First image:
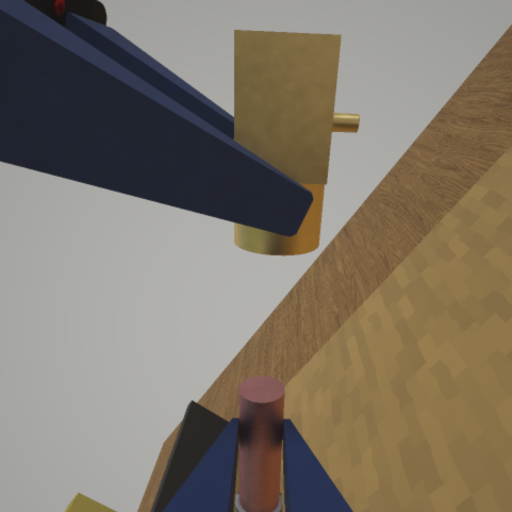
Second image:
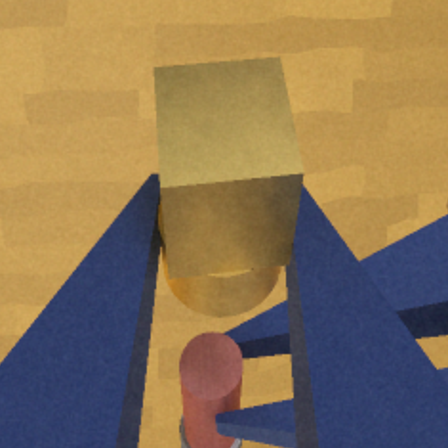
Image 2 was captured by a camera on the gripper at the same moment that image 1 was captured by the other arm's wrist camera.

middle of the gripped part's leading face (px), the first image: [276, 243]
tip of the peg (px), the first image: [261, 388]
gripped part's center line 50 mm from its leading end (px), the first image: [285, 51]
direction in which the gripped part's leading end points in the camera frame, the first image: [-0.04, 0.89, 0.45]
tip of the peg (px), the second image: [211, 364]
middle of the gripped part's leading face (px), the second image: [222, 257]
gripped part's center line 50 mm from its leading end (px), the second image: [224, 125]
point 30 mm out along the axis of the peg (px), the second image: [211, 321]
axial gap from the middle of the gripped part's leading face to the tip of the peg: 56.4 mm
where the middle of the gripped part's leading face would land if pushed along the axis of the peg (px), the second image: [220, 349]
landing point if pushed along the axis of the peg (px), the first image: [271, 393]
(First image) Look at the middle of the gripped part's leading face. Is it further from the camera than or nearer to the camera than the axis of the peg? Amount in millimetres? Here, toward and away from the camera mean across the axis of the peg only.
nearer, 2.9 mm
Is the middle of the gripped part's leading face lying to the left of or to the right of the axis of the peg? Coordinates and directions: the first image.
right
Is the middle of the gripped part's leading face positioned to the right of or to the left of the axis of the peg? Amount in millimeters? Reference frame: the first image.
right, 3.6 mm
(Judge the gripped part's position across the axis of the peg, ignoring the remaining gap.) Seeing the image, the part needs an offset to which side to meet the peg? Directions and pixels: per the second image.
The left
